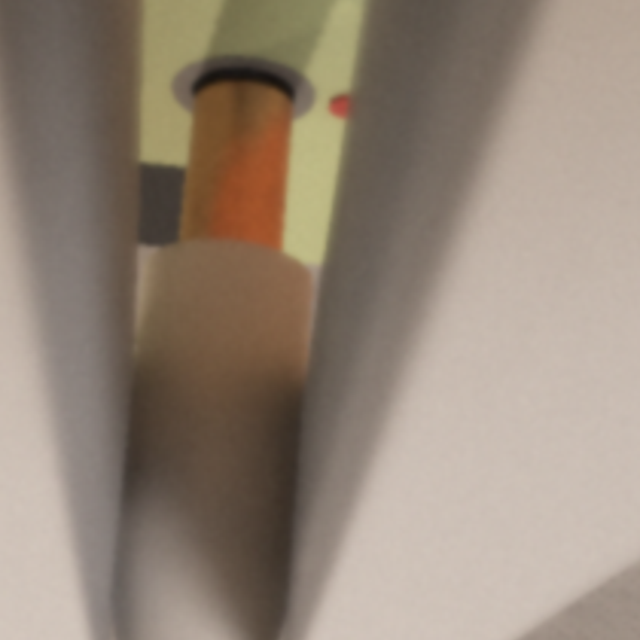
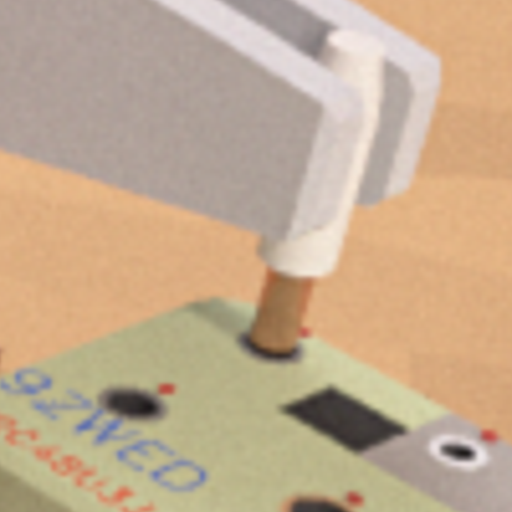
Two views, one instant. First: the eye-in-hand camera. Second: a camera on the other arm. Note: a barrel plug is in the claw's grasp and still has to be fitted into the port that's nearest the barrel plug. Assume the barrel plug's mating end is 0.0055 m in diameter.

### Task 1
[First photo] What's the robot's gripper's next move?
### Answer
It's lined up and straight, so push it straight in.
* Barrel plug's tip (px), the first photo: (244, 94)
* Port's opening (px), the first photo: (243, 92)
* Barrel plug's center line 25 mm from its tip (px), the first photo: (205, 527)
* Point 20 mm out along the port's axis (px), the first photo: (212, 433)
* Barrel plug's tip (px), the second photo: (271, 345)
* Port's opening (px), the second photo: (271, 347)
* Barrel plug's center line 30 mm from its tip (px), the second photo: (341, 94)
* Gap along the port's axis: 0.2 mm
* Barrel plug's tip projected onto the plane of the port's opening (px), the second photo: (270, 346)
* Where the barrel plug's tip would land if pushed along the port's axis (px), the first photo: (245, 91)
